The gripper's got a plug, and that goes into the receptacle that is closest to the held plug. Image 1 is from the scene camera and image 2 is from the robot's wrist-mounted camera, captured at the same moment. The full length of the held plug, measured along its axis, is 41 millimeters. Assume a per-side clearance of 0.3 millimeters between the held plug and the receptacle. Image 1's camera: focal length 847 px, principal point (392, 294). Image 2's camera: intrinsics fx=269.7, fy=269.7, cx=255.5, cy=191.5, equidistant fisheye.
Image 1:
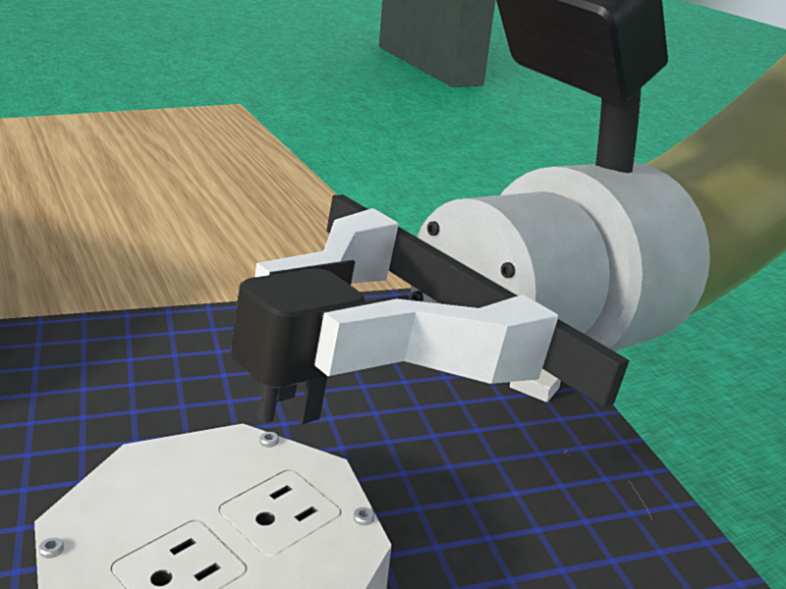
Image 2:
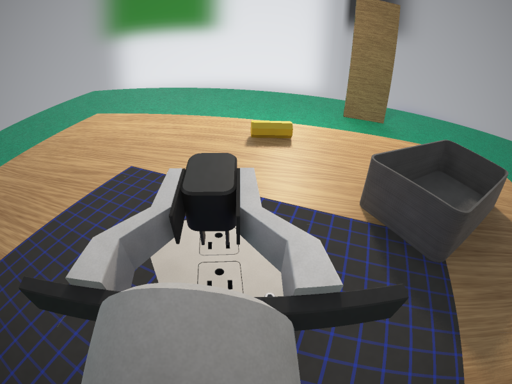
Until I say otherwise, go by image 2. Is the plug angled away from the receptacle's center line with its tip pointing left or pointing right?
Right

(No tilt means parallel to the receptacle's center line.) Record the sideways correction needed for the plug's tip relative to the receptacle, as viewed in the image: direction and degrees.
Left, 2°

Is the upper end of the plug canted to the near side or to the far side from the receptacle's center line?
Near side

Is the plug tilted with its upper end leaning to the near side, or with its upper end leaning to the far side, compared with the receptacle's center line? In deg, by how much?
8° to the near side

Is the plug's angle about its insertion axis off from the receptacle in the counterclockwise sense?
No.

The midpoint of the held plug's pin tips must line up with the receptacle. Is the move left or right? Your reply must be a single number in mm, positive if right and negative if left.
0
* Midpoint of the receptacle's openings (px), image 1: (280, 510)
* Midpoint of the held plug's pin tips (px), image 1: (282, 414)
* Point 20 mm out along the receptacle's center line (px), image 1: (281, 460)
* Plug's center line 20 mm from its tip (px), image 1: (292, 355)
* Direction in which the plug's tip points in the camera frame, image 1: [-0.19, 0.89, 0.41]
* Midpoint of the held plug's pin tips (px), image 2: (216, 233)
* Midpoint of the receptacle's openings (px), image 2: (219, 278)
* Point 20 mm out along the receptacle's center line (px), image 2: (217, 256)
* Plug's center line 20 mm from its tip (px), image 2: (213, 206)
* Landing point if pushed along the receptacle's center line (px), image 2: (219, 278)
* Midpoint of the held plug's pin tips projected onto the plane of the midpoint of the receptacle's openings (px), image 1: (280, 510)

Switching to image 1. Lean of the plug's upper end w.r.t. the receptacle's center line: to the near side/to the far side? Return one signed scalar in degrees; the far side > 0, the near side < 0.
4

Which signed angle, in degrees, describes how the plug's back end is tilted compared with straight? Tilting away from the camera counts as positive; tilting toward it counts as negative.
+4°
